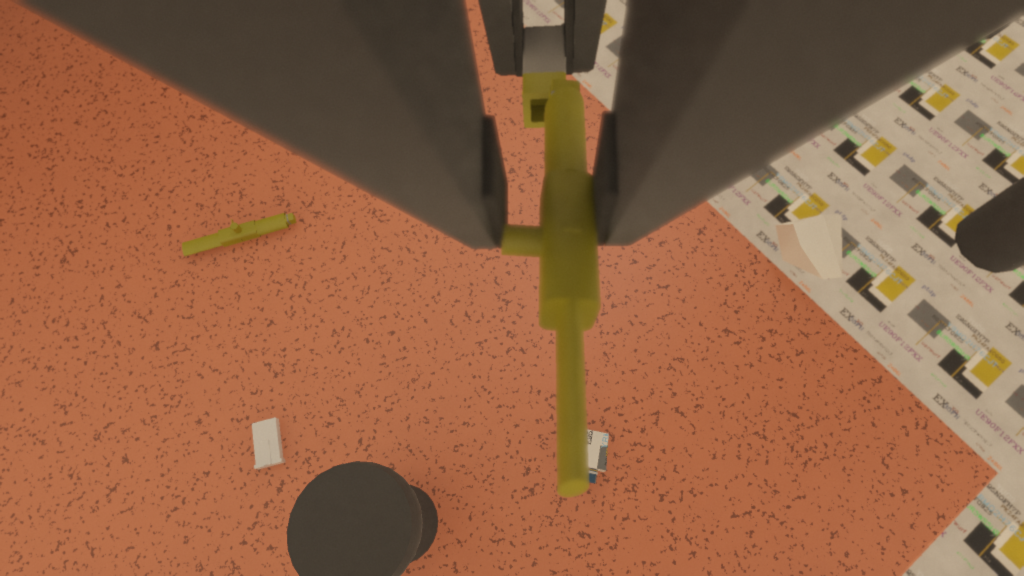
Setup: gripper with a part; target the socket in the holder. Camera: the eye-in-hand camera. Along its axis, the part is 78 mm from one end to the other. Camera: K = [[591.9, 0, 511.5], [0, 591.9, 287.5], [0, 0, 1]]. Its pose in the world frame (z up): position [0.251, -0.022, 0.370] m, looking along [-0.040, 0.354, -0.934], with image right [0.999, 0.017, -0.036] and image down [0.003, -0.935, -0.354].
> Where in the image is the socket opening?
(544, 110)

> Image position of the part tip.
(563, 90)

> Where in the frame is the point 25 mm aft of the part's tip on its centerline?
(566, 185)

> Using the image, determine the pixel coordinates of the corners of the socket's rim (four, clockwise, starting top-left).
(529, 99), (559, 98), (559, 121), (530, 122)

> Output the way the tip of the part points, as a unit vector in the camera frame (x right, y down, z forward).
[0.03, -0.86, 0.51]

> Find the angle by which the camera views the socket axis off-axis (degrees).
39.1°

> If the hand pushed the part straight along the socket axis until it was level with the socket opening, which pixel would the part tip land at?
(563, 89)

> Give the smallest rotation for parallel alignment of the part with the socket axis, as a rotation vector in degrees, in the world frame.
[-4, 0, 0]

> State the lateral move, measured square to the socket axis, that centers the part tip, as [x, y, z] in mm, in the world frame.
[-3.8, -1.2, -5.1]

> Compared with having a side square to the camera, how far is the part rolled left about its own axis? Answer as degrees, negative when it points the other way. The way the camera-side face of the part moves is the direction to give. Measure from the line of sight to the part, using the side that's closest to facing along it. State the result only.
-9.2

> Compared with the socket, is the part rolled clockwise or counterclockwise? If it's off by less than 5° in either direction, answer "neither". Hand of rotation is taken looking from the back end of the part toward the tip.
clockwise

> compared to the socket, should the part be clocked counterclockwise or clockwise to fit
counterclockwise

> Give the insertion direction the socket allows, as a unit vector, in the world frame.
[0.00, 0.97, -0.23]

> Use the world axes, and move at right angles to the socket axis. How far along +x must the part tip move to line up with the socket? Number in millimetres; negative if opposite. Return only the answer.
-3.8

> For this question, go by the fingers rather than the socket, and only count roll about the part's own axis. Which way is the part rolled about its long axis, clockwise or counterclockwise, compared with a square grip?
clockwise

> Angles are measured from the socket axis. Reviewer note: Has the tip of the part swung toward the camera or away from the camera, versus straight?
The tip has swung 3.6° toward the camera.

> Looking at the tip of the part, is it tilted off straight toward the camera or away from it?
Toward

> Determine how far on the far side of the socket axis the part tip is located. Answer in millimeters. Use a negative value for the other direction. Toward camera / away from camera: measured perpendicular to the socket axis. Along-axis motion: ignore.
-5.1

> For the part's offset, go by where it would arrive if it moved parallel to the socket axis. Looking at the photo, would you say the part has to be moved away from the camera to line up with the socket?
Yes
